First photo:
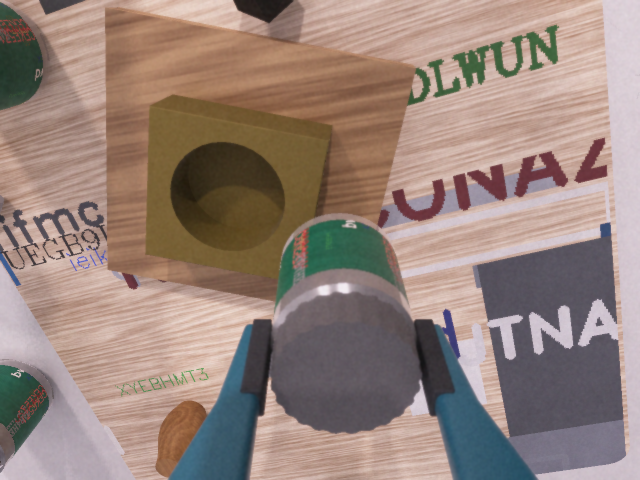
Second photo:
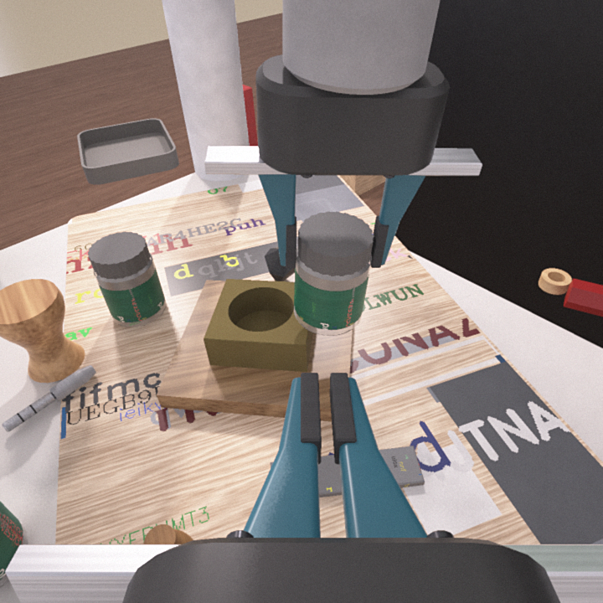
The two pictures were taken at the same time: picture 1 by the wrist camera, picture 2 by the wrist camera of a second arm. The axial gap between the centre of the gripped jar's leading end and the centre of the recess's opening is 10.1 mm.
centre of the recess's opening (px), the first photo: [227, 199]
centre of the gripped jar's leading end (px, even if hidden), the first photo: [338, 262]
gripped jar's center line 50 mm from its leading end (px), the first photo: [344, 362]
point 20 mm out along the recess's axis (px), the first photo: [212, 221]
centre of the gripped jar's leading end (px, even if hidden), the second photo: [327, 312]
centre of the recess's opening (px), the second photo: [261, 308]
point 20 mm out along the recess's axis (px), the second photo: [257, 283]
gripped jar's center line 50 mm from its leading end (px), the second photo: [334, 243]
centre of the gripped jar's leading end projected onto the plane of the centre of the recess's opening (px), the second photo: [327, 324]
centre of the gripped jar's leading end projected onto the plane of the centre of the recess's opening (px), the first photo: [339, 249]
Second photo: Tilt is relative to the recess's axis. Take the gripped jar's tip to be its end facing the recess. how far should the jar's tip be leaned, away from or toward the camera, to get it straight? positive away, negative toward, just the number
-4°
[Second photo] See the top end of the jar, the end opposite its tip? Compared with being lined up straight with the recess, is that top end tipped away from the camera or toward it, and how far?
Toward the camera, 4 degrees.
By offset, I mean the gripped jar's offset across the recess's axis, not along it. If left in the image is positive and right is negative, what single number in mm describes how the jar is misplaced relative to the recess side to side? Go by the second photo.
-40 mm
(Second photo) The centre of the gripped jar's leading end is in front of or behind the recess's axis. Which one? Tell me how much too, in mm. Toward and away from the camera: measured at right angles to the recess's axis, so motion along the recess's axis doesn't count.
in front, 19 mm
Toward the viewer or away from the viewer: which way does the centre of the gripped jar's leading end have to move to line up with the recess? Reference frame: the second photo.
away
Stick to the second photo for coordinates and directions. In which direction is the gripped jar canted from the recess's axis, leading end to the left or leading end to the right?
left
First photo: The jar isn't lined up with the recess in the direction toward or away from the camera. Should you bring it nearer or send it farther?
Nearer
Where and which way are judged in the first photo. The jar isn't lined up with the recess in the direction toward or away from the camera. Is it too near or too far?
Too far
